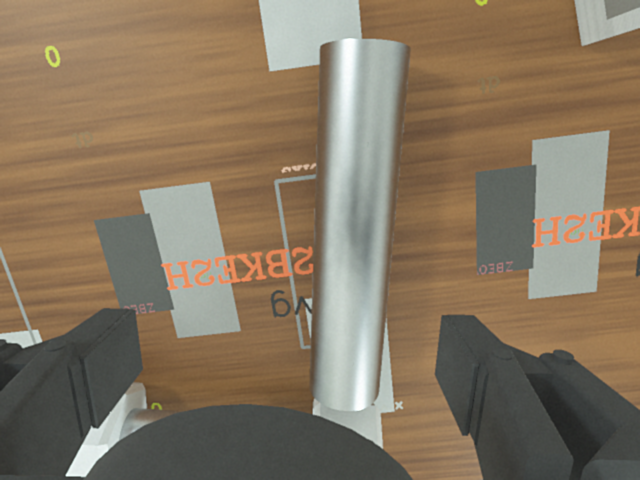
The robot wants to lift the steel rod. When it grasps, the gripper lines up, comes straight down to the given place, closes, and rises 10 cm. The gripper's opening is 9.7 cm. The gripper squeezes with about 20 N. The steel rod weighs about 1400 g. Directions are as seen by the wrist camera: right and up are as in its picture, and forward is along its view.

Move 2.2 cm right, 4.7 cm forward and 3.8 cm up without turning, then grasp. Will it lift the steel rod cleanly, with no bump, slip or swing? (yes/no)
no
